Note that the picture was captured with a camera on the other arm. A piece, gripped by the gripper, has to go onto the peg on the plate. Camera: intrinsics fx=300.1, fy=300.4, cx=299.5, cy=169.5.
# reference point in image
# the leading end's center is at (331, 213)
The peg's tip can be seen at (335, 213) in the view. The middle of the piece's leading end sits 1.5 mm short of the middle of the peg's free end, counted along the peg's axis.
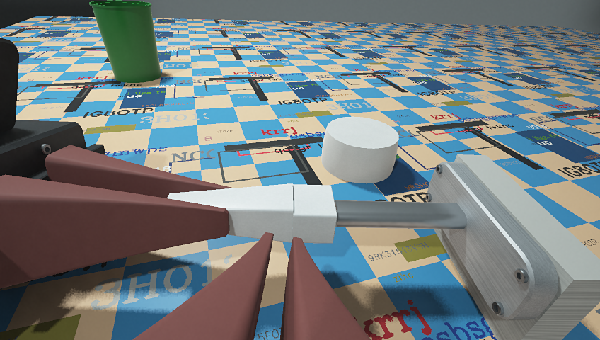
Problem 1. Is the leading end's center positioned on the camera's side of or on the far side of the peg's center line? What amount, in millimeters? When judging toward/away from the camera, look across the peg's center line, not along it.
Unclear from this view: somewhere between 4 mm to the camera's side and 7 mm to the far side. A closer look or another angle would help.
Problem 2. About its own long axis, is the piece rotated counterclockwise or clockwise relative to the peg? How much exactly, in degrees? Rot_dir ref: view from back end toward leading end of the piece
0 degrees
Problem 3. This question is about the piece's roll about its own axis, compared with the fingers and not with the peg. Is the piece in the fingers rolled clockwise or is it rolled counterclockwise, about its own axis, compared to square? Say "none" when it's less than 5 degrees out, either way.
Clockwise
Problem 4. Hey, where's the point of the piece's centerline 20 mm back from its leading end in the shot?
(286, 212)
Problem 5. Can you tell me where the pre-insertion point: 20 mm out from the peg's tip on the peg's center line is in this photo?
(290, 212)
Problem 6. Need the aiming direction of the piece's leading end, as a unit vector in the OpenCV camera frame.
[1.00, 0.03, 0.06]
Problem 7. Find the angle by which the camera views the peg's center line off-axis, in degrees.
80
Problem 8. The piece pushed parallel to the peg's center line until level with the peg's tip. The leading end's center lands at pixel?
(335, 213)
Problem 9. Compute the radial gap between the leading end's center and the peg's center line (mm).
0
